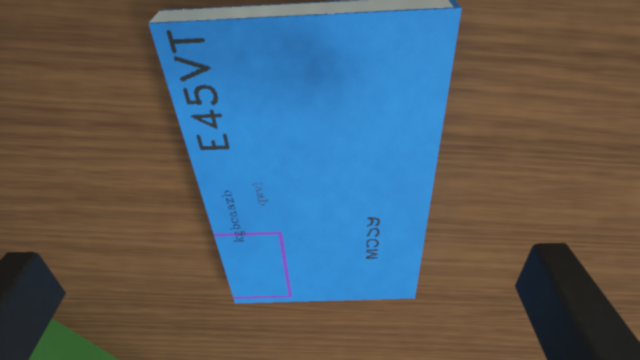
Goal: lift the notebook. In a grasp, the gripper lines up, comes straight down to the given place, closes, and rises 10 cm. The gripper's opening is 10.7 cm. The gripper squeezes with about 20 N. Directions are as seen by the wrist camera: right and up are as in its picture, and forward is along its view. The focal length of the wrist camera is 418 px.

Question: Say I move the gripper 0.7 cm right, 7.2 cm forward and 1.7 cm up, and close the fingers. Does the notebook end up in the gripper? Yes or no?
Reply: Yes

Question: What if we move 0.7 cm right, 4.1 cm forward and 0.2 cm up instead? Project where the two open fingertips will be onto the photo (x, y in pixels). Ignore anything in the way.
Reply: (153, 239) and (482, 233)

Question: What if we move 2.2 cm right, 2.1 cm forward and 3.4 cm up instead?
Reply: (177, 137) and (564, 129)

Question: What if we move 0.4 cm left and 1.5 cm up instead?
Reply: (35, 208) and (504, 199)

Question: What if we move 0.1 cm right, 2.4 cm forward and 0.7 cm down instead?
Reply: (109, 281) and (485, 276)

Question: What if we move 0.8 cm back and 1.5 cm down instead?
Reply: (27, 354) and (542, 348)
